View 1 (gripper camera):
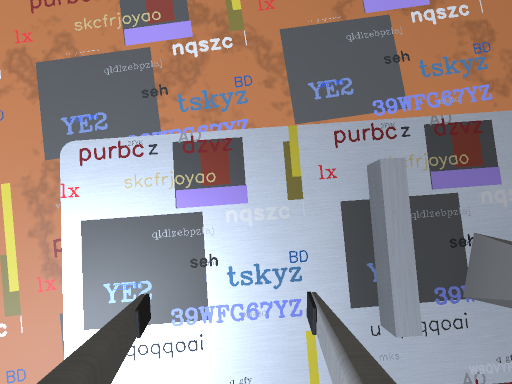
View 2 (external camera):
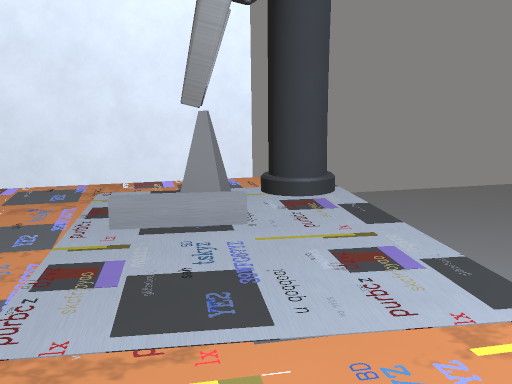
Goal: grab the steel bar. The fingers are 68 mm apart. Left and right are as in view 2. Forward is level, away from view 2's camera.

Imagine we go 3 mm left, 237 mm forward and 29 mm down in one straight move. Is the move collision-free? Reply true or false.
false
